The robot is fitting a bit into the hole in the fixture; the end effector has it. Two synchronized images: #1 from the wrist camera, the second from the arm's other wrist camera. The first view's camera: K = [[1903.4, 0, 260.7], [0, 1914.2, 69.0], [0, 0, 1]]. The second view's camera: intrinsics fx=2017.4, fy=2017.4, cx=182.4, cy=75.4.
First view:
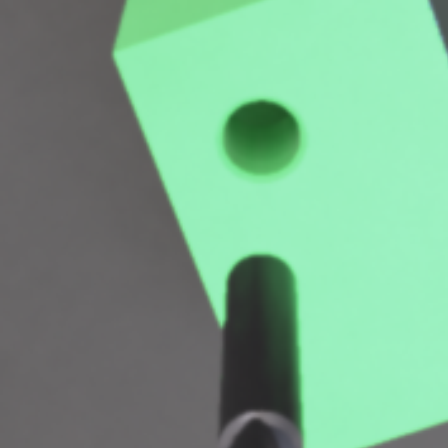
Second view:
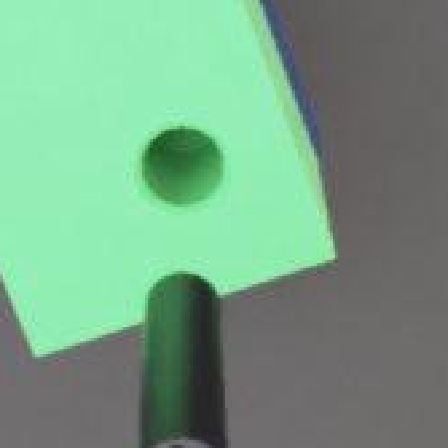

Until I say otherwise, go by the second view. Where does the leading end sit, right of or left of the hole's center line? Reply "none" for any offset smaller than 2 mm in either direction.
none
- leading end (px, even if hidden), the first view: [261, 283]
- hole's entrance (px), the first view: [261, 139]
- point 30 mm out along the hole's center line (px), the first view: [261, 222]
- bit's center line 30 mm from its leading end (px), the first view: [261, 410]
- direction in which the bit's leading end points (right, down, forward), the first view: [0.00, -0.29, 0.96]
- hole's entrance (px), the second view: [182, 168]
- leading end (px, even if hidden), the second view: [182, 303]
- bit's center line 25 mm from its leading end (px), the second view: [182, 412]
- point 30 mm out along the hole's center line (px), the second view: [182, 259]
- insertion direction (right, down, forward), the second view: [0.00, -0.29, 0.96]
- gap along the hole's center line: 45 mm
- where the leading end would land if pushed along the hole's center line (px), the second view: [183, 159]
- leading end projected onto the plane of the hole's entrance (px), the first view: [261, 148]
